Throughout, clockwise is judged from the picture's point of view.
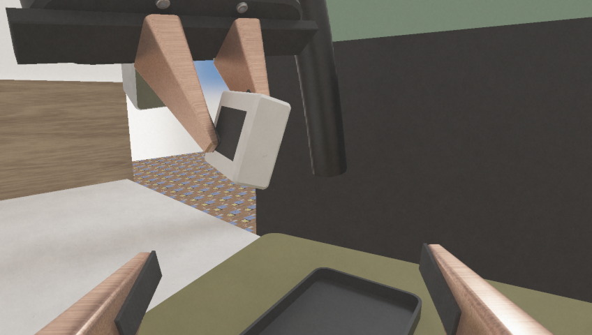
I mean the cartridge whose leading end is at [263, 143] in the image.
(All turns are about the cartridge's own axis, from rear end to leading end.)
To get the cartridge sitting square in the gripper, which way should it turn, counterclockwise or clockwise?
counterclockwise
